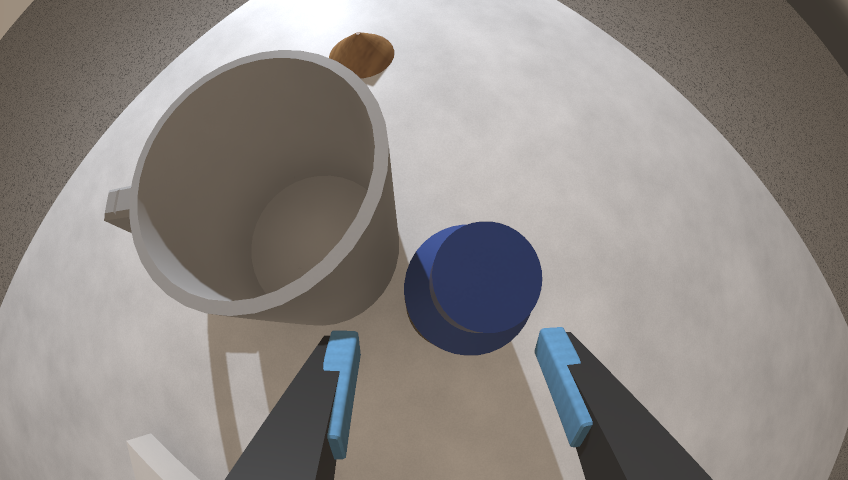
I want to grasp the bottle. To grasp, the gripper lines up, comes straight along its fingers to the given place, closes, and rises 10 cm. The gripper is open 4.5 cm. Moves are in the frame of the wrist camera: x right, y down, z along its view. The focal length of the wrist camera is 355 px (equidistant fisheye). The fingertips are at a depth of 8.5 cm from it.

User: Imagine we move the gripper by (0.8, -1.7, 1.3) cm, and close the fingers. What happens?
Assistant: It's held firmly, and lifts cleanly.
